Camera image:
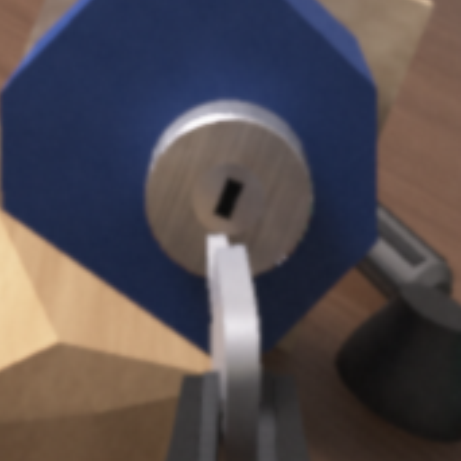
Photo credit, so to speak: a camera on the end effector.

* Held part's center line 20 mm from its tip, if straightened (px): [211, 306]
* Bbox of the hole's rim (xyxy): [212, 176, 244, 220]
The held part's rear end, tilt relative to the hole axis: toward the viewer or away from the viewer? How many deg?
Away, 1°
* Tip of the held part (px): [215, 241]
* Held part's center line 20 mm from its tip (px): [224, 309]
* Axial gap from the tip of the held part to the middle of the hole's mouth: 21.2 mm
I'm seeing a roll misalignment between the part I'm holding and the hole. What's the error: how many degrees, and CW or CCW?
21° CCW
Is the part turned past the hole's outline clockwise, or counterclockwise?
counterclockwise
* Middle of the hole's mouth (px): [228, 198]
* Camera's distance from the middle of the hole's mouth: 20.0 cm
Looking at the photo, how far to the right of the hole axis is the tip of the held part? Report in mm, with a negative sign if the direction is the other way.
-1.7
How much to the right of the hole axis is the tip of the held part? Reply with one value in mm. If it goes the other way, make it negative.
-1.7
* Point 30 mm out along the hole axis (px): [225, 281]
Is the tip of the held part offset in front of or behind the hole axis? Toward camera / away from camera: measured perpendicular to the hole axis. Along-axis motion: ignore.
In front
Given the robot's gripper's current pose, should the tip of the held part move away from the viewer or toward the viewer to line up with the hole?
Away
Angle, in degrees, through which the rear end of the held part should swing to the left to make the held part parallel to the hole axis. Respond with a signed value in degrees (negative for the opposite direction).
5
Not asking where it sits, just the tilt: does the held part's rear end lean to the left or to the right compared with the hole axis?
Right
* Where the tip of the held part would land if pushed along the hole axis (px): [219, 187]
